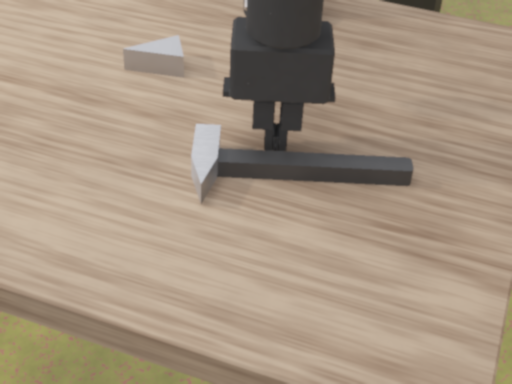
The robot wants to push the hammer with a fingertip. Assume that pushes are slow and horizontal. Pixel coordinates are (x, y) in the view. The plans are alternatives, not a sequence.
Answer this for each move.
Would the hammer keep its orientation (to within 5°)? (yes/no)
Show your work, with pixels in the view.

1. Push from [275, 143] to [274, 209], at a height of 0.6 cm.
Center of mass: [218, 158]
Looking along the push, its line passes 4.8 cm left of the center of mass.
Pushing on the left turns it clockwise.
Answer: no

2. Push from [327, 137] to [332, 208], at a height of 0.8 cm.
Center of mass: [218, 158]
Looking along the push, its line passes 9.4 cm left of the center of mass.
Pushing on the left turns it clockwise.
Answer: no

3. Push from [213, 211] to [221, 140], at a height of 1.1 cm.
Center of mass: [218, 158]
Looking along the push, its line passes 0.1 cm right of the center of mass.
The fingertip meets that side 74° from head-on, so it slides along it, and the force ends up right of the center of mass.
That turns it counterclockwise.
Answer: no

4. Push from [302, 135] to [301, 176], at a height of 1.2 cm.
Center of mass: [218, 158]
Looking along the push, its line passes 7.0 cm left of the center of mass.
Pushing on the left turns it clockwise.
Answer: no

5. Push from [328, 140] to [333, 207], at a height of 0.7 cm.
Center of mass: [218, 158]
Looking along the push, its line passes 9.4 cm left of the center of mass.
Pushing on the left turns it clockwise.
Answer: no

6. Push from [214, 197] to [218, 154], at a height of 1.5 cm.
Center of mass: [218, 158]
Looking along the push, its line passes 0.1 cm right of the center of mass.
That leaves almost no lever to turn it.
Answer: yes

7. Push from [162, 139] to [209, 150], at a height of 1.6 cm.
Center of mass: [218, 158]
Looking along the push, its line passes 0.1 cm left of the center of mass.
That leaves almost no lever to turn it.
Answer: yes

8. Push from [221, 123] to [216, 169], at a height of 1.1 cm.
Center of mass: [218, 158]
The line of the push goes through the center of mass.
That leaves almost no lever to turn it.
Answer: yes
